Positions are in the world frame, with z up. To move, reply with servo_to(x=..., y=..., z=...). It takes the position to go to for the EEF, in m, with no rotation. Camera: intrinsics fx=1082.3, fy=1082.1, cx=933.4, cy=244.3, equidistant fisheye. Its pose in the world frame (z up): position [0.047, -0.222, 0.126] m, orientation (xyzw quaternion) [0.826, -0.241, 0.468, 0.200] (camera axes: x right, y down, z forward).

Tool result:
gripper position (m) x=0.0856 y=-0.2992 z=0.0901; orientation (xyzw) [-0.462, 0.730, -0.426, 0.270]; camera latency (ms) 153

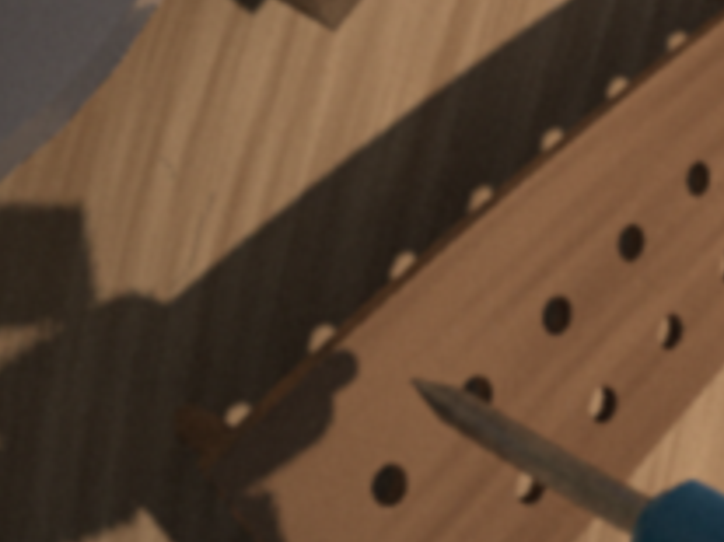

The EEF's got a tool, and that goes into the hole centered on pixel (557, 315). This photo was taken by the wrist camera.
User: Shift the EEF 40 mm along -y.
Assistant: servo_to(x=0.0856, y=-0.3392, z=0.0901)
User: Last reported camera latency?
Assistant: 153 ms
